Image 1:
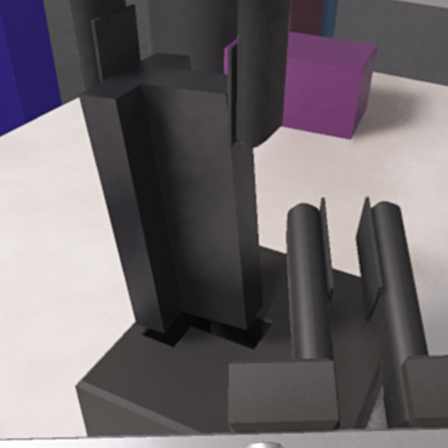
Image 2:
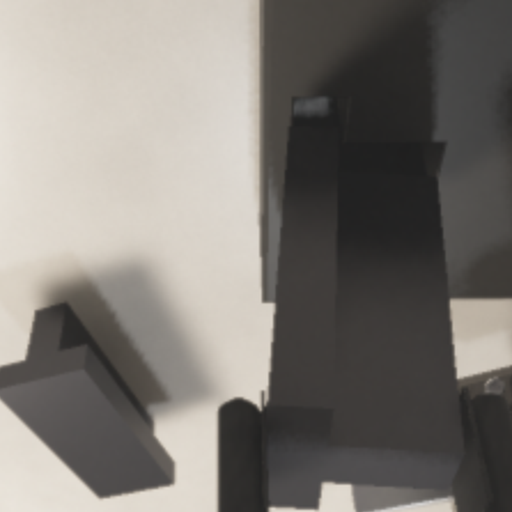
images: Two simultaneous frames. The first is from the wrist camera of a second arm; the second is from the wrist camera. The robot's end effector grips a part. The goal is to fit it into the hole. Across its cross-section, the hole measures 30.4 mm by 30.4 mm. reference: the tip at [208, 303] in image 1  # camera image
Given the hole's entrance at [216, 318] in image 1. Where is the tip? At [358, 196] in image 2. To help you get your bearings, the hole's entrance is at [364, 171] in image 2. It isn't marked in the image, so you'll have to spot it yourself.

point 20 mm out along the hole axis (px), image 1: [215, 264]
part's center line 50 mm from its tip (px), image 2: [360, 391]
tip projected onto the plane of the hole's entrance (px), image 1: [208, 319]
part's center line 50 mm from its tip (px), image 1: [185, 141]
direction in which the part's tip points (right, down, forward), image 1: [0.04, 0.80, 0.60]

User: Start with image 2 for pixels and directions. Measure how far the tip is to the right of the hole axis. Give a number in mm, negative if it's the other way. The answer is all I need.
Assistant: -2

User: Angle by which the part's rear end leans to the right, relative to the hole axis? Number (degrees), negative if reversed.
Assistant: -6

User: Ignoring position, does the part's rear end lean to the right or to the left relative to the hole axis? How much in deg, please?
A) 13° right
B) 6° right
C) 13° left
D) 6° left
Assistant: D
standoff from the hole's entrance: 6 mm

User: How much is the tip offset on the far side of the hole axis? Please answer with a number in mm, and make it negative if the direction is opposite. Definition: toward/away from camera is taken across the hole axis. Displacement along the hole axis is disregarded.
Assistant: 1

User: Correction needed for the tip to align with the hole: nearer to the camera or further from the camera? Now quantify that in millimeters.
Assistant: nearer, 1 mm
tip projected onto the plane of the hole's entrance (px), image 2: [355, 178]

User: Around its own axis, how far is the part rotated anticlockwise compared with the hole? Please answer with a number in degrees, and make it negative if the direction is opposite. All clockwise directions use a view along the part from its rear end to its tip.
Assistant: 0
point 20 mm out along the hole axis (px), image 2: [375, 235]
